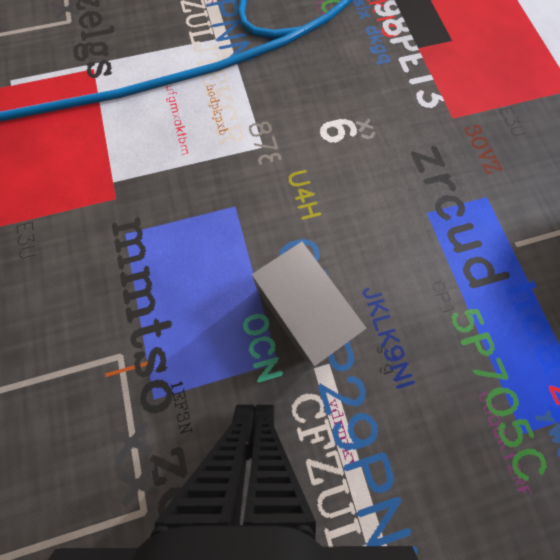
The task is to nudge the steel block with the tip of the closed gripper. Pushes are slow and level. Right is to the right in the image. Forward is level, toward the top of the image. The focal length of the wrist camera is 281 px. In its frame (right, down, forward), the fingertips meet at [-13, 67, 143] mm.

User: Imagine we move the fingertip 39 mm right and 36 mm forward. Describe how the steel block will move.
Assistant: It slides, and turns counterclockwise by about 30° (seen from above).

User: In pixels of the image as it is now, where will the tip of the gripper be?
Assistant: [328, 340]
